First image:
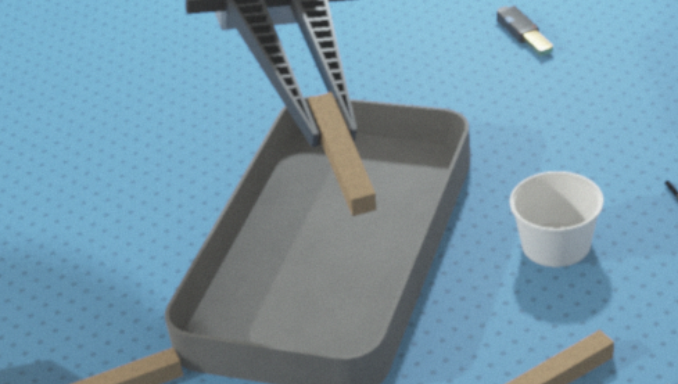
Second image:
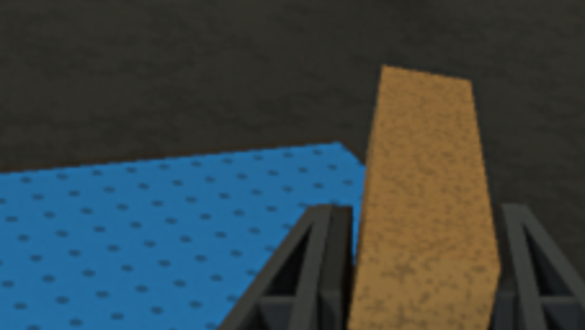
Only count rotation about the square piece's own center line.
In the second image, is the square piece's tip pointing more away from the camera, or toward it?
Away
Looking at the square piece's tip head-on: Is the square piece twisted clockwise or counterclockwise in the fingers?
Counterclockwise
